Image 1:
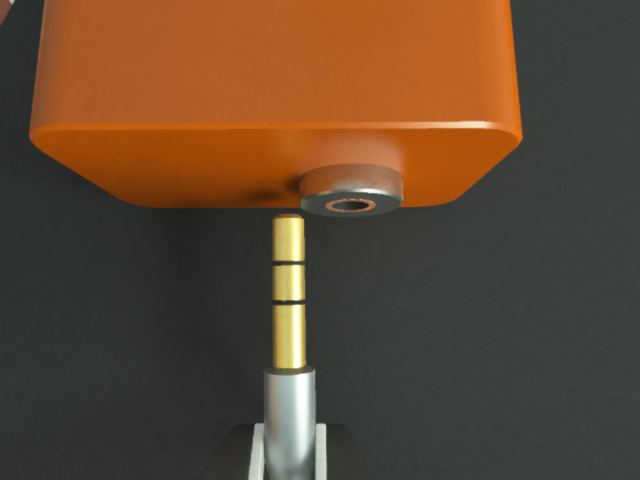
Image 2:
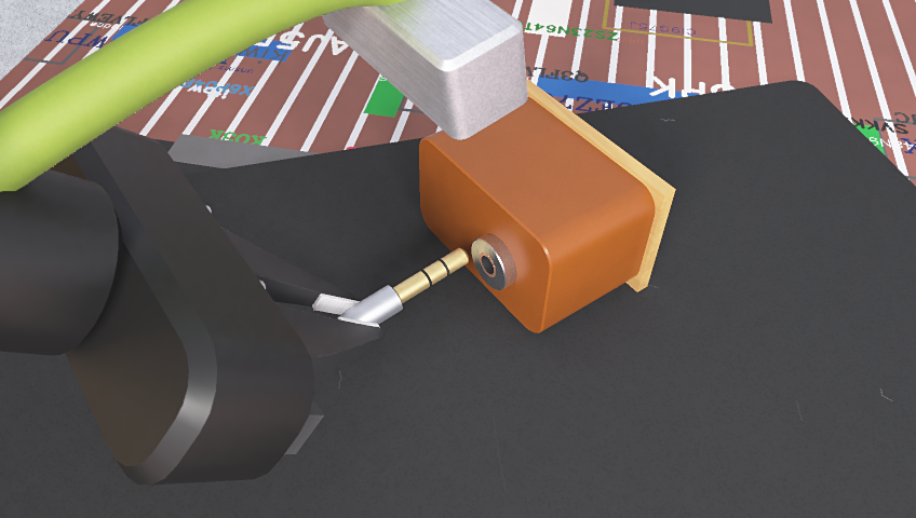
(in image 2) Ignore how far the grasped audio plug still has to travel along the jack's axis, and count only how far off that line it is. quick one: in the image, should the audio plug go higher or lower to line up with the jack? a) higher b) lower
b
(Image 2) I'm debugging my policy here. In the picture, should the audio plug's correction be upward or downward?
Downward
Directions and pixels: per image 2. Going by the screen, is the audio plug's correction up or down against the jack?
The correction is down on the screen.
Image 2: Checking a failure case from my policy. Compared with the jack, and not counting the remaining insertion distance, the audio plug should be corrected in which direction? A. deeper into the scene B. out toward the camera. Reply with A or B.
B
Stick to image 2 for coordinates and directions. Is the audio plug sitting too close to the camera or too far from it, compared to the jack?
Too far
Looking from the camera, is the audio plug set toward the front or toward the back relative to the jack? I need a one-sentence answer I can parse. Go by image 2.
It is set toward the back.
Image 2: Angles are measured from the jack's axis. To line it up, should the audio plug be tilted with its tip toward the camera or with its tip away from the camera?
Tilt it 5° with its tip away from the camera.
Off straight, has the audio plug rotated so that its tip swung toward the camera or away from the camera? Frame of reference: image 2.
Toward the camera
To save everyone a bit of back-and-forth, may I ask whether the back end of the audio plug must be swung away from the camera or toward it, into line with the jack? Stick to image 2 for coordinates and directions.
Toward
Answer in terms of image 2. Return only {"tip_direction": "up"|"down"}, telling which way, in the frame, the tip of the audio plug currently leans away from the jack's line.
{"tip_direction": "up"}
